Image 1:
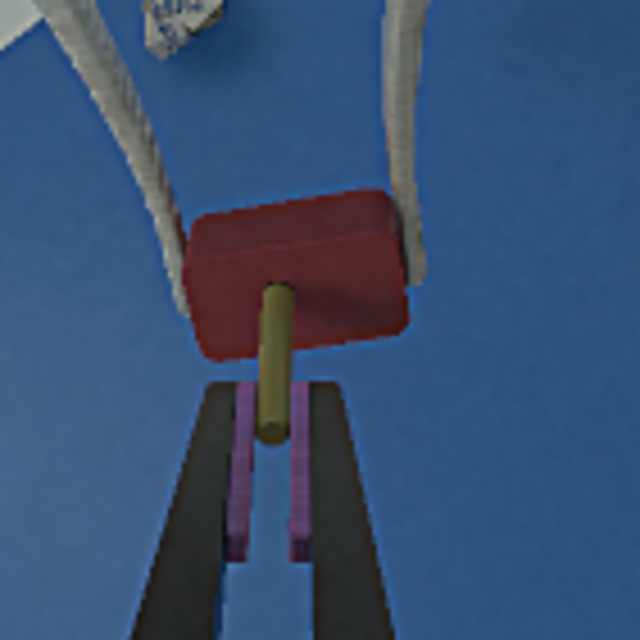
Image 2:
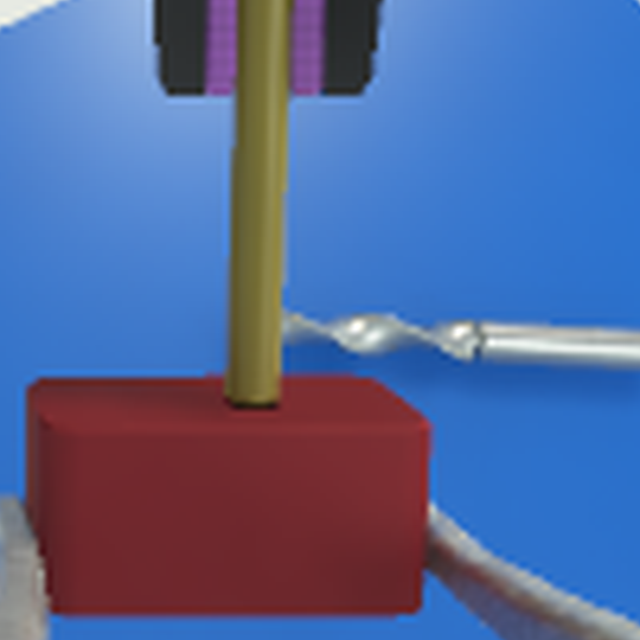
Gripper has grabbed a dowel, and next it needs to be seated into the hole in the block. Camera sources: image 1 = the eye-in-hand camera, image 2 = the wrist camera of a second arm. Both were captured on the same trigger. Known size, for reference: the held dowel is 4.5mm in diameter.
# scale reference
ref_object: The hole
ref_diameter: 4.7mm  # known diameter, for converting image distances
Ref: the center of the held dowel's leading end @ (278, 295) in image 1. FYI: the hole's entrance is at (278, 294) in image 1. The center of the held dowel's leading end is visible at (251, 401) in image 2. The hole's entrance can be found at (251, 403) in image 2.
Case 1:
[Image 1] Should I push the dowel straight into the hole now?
Yes. It's lined up and straight, so push it straight in.
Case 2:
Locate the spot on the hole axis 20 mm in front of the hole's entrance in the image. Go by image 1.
(275, 365)
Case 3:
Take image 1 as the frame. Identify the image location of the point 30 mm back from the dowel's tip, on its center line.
(273, 407)
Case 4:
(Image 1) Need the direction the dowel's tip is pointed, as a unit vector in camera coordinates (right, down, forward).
[0.00, -0.49, 0.87]
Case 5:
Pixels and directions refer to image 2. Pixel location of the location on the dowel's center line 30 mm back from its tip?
(263, 47)
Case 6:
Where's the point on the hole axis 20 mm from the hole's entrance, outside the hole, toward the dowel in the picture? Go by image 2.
(258, 170)
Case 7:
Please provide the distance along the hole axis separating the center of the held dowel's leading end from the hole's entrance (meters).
0.000 m
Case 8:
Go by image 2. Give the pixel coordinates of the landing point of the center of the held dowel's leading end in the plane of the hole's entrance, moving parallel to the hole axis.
(251, 403)
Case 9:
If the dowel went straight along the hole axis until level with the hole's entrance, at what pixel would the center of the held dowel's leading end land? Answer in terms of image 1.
(278, 295)
